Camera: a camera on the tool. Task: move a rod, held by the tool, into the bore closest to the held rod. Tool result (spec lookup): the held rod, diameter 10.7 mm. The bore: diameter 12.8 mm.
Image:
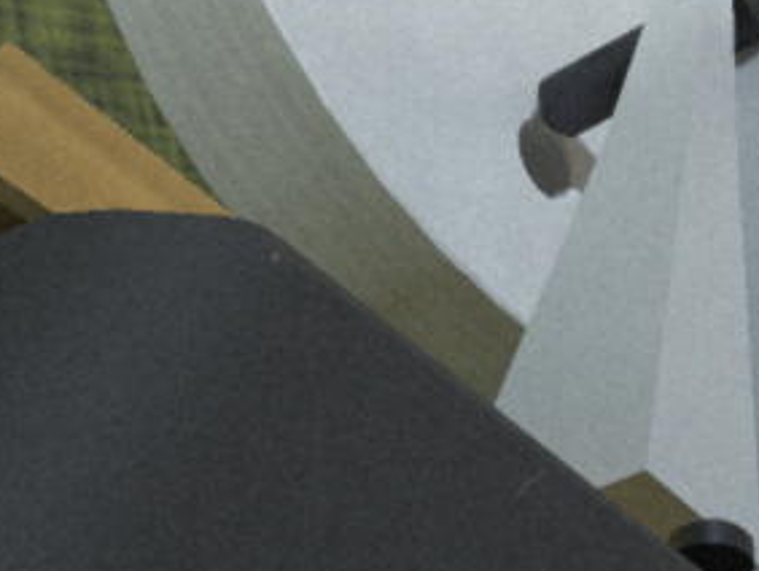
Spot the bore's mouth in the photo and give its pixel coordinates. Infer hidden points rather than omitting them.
(549,159)

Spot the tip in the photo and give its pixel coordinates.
(550,112)

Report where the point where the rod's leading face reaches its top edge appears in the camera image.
(540,93)

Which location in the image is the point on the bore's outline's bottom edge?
(568,195)

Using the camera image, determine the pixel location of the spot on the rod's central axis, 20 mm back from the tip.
(654,56)

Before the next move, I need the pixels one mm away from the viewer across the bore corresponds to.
3.4

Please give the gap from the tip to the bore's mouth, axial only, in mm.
2.5 mm

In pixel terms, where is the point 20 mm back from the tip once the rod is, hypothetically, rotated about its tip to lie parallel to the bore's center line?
(654,56)

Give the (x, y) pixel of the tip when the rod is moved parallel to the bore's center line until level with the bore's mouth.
(538,118)

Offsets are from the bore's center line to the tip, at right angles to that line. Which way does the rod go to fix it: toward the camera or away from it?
Toward the camera, 2.9 mm.

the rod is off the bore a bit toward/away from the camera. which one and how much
away, 2.9 mm

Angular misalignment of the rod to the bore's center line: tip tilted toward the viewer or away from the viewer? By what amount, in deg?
0°

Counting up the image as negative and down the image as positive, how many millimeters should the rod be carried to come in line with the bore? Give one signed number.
+6.5 mm

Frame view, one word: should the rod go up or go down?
down
